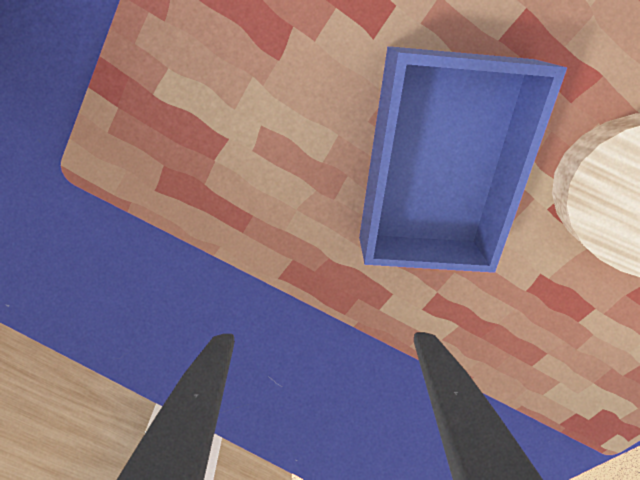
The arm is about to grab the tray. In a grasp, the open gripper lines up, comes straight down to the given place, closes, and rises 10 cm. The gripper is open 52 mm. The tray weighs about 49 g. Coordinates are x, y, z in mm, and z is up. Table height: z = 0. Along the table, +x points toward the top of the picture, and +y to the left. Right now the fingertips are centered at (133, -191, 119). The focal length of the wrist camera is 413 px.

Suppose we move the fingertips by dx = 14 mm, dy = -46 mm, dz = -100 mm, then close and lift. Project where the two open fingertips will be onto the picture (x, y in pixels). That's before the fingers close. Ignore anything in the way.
(360, 170) and (467, 170)

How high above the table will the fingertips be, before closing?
18 mm

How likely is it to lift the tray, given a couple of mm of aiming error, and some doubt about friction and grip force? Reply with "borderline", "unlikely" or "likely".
likely

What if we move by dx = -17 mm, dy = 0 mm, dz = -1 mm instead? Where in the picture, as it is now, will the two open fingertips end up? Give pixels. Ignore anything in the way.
(240, 375) and (406, 374)

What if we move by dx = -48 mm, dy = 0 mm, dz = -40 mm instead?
(261, 357) and (381, 356)
